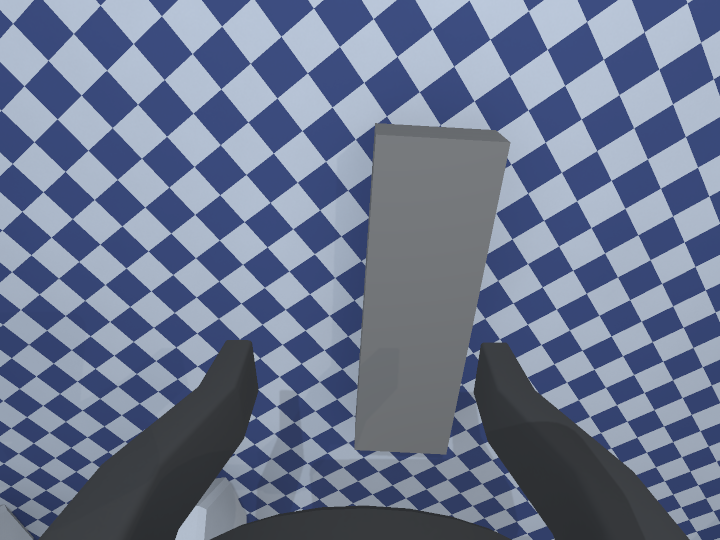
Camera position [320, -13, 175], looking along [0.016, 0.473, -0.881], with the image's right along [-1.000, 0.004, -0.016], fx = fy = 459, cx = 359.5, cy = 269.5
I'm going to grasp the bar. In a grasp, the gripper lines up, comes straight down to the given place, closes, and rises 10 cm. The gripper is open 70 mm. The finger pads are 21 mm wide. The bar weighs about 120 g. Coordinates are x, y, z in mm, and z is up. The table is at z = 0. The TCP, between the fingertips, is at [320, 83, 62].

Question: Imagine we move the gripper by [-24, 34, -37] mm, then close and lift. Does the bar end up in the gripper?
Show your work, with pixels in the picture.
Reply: Open fingertips: [340, 371] and [507, 373]
Their height above the table: 25 mm
Way in: clear.
Between the pads: nothing. They close 5 mm short of it.
Answer: No
